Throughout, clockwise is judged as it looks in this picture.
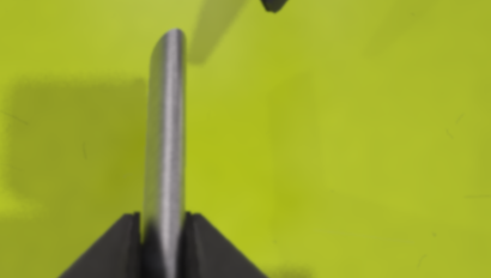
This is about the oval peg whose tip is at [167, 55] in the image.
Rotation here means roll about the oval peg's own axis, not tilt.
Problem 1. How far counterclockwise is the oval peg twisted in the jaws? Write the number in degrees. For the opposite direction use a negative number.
-15

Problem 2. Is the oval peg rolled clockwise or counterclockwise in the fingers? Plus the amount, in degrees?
15° clockwise
